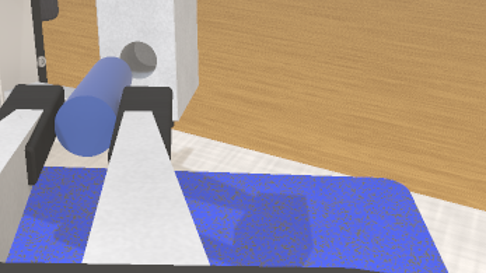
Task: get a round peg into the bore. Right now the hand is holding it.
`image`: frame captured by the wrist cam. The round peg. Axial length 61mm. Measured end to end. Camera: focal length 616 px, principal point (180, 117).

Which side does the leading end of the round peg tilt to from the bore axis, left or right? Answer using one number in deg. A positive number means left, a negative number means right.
11

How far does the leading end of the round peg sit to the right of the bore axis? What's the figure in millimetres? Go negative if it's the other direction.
-1.9

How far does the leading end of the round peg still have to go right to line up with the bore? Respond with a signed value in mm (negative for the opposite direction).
1.9

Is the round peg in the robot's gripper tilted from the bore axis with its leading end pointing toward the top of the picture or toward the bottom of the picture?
Down

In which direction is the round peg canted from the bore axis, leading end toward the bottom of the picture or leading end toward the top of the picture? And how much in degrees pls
4° down

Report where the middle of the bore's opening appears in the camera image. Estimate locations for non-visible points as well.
(138, 60)

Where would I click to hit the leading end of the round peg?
(111, 77)

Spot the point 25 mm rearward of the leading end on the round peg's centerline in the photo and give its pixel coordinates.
(103, 92)

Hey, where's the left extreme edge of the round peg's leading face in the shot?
(90, 77)

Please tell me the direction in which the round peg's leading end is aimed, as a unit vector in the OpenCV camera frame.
[-0.03, -0.21, 0.98]

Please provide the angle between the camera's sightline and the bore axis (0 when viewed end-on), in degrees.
18

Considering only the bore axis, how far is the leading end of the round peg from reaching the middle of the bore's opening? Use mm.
25.3 mm

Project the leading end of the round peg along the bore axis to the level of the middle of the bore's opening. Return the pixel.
(132, 59)

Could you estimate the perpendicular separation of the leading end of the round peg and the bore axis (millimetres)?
1.9
